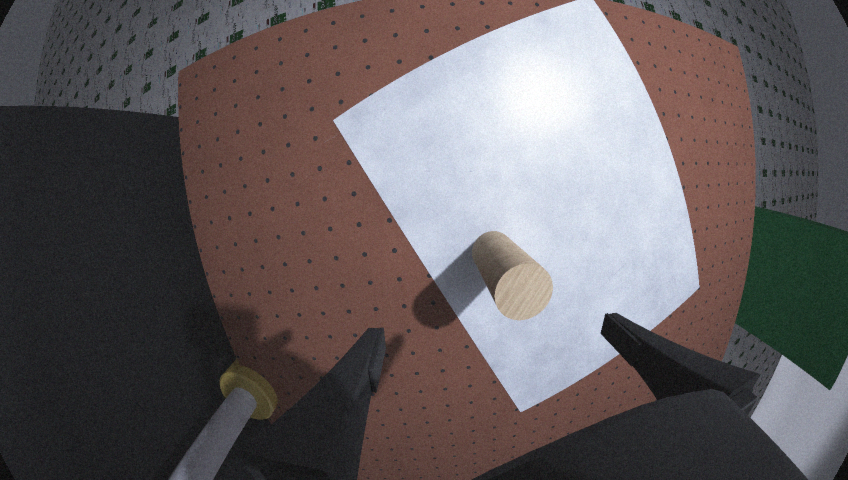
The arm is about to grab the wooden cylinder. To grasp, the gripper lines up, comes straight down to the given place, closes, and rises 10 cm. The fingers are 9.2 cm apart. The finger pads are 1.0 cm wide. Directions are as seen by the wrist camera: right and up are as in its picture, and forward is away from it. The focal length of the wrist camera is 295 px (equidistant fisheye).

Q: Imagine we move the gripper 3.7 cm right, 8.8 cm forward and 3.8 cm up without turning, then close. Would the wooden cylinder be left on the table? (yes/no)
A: yes
